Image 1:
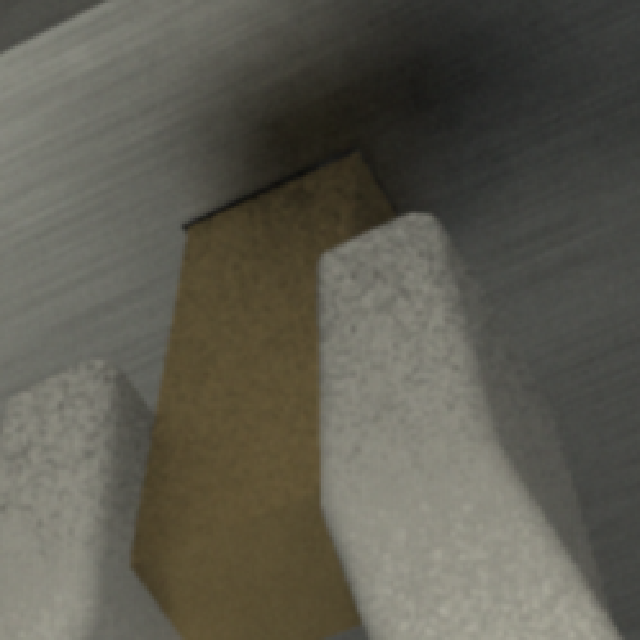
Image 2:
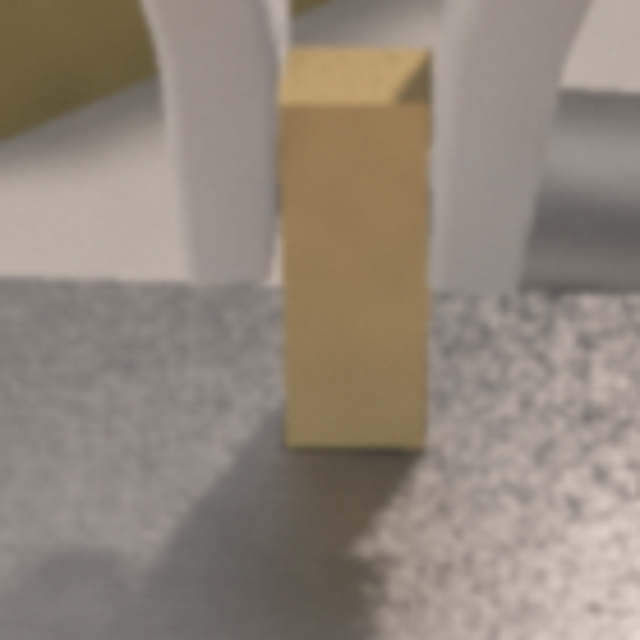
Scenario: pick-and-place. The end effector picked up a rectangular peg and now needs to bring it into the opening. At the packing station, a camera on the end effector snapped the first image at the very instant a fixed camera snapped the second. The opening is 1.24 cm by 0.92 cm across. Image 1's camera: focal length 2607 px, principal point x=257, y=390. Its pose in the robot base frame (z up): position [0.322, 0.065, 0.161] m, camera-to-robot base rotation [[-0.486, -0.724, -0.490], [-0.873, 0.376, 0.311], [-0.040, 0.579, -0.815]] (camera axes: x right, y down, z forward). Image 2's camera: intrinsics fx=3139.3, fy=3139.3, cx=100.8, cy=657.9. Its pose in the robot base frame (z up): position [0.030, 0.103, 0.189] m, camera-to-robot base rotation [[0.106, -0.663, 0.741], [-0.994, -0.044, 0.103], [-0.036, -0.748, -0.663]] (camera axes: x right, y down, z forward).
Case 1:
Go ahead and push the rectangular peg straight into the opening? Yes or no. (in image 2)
Yes. It's lined up and straight, so guide it straight in.
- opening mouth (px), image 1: x=303, y=241
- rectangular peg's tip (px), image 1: x=306, y=244
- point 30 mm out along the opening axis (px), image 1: x=288, y=543
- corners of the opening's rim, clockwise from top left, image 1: x=180, y=225, x=357, y=144, x=426, y=257, x=252, y=333
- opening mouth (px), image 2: x=356, y=419
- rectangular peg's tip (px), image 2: x=357, y=416
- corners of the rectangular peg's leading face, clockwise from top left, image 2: x=291, y=386, x=428, y=388, x=425, y=448, x=285, y=445
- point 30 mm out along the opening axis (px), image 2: x=362, y=122
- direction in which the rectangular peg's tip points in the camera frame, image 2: [0.06, 0.76, 0.65]
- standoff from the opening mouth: 0.4 mm
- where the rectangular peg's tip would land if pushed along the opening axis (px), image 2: x=357, y=420
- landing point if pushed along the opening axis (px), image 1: x=306, y=241
